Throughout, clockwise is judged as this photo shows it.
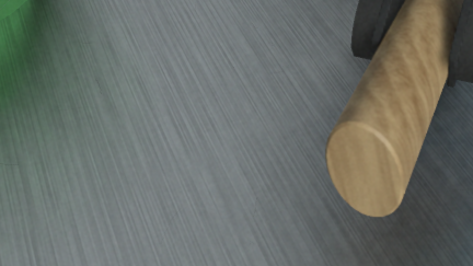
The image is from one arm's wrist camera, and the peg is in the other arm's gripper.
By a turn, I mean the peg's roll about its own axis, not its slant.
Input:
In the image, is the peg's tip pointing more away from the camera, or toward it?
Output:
Toward
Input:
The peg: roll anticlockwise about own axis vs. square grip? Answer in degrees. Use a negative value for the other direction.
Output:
17
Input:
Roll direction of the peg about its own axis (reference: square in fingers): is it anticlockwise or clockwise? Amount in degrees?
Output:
Anticlockwise, 17°
